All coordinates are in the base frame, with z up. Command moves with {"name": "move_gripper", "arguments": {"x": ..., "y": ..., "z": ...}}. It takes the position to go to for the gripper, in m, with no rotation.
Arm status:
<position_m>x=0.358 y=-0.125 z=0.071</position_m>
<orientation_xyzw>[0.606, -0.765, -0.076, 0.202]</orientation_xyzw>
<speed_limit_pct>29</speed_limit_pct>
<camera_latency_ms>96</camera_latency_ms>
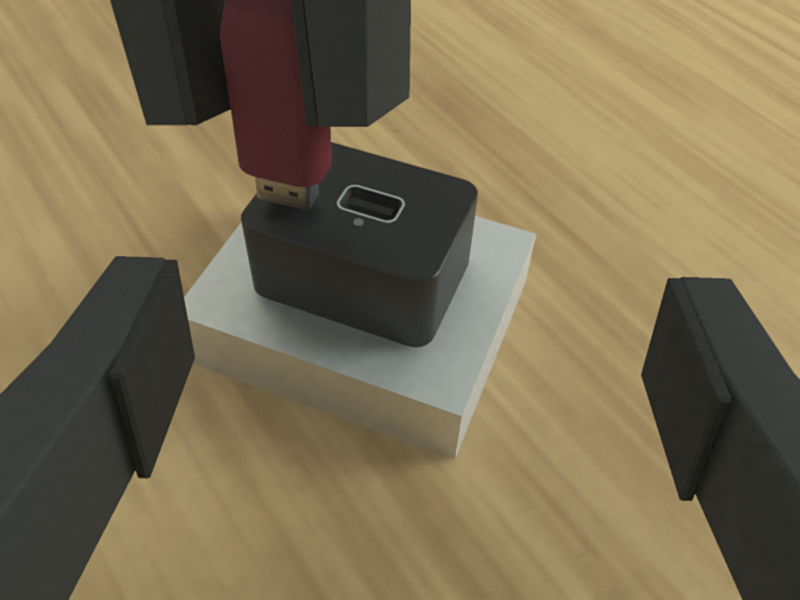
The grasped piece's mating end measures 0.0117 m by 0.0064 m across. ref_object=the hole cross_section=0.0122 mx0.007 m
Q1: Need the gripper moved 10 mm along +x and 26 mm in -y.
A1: {"name": "move_gripper", "arguments": {"x": 0.368, "y": -0.151, "z": 0.071}}

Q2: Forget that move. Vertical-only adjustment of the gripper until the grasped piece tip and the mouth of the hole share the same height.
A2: {"name": "move_gripper", "arguments": {"x": 0.358, "y": -0.125, "z": 0.069}}
